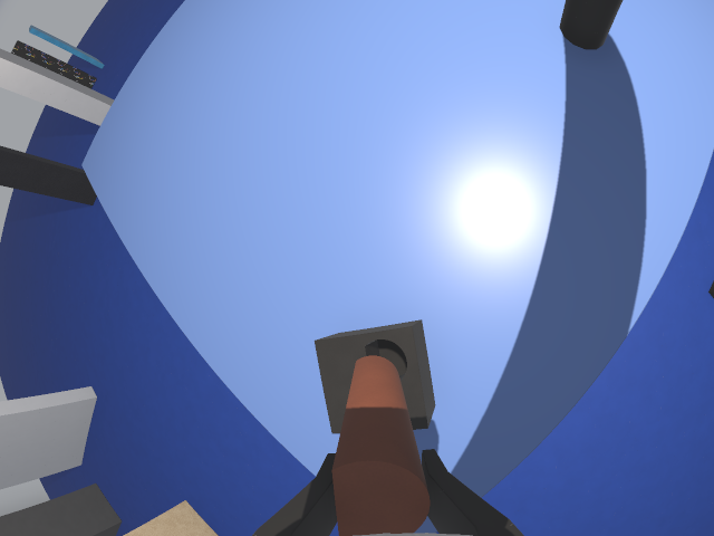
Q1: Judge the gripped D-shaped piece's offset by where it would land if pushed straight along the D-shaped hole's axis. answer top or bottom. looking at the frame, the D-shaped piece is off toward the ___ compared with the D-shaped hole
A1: bottom
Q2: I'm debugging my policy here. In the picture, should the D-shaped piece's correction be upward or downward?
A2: Upward
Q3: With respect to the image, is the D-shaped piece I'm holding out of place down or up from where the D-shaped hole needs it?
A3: down
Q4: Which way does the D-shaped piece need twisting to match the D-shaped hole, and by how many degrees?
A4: Counterclockwise, 8°
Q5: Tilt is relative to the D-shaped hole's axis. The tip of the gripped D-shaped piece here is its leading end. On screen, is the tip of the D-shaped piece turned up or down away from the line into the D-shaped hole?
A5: up
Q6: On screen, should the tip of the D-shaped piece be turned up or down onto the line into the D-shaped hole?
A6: down
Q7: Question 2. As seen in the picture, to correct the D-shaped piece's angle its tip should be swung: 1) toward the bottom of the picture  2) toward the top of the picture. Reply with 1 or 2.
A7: 1
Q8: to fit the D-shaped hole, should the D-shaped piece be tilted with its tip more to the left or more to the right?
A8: right
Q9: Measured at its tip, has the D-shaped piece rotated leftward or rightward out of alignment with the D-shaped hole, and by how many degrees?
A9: Leftward, 16°
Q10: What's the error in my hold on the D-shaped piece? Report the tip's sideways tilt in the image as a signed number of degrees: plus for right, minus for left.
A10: -16°
